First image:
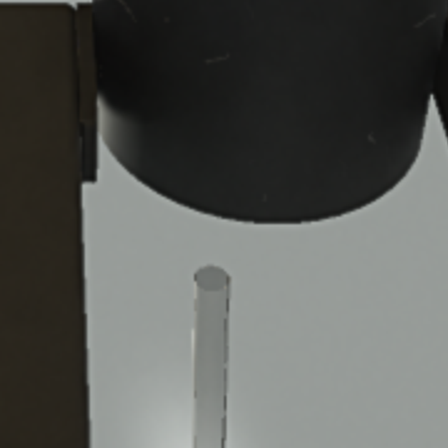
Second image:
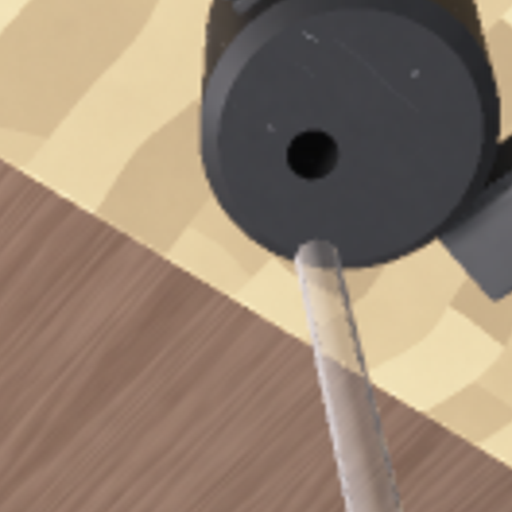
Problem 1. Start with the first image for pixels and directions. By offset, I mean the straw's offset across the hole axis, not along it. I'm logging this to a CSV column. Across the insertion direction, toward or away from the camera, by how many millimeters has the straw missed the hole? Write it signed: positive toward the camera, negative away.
1.0

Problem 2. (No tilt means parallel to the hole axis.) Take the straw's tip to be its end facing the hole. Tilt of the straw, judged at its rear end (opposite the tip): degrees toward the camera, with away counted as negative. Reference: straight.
4°

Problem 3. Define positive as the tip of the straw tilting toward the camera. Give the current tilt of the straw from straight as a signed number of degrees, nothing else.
-4

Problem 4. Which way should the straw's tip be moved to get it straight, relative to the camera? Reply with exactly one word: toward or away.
toward

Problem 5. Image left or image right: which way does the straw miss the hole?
Image left

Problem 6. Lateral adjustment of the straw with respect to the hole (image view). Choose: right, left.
Right

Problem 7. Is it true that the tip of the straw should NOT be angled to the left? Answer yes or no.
yes

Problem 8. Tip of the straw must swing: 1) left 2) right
2
